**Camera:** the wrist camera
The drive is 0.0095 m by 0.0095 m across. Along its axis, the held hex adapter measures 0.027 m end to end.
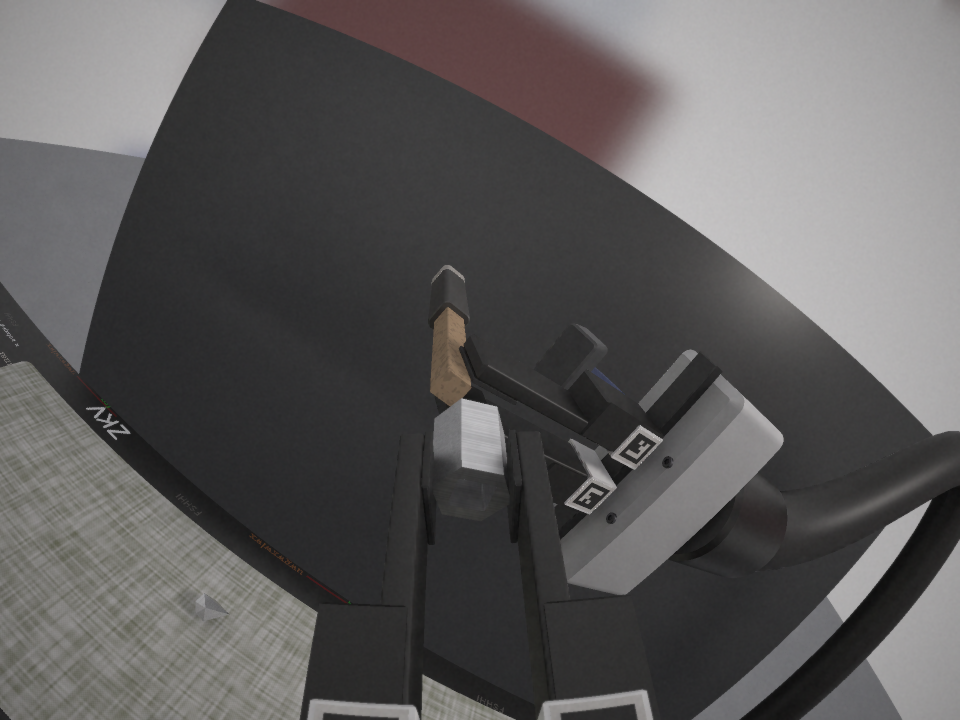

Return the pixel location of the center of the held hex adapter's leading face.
(469, 426)

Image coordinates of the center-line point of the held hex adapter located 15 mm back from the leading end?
(470, 462)

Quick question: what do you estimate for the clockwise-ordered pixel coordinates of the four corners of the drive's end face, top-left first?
(448, 369), (472, 387), (452, 408), (429, 391)

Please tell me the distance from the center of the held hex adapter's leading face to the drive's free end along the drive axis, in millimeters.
16.0

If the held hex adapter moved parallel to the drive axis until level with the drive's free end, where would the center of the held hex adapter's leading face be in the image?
(467, 400)

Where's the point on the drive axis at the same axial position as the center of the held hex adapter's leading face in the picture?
(451, 413)

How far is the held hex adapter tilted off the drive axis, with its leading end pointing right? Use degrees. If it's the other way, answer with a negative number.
2

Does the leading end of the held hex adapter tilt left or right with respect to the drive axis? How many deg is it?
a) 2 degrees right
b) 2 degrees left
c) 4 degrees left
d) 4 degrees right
a

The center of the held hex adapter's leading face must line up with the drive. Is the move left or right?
Left

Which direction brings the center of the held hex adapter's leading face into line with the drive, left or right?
Left

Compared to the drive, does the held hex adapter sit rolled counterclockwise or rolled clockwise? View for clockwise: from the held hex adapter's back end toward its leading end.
Counterclockwise

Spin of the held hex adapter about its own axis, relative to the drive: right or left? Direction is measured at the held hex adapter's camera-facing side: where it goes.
Left

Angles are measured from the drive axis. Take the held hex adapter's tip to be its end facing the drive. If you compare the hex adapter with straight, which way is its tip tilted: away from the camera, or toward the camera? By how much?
Toward the camera, 10 degrees

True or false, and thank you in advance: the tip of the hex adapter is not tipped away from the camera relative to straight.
True

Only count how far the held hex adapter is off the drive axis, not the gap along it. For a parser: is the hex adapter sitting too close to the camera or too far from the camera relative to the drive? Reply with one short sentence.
It is too far from the camera.
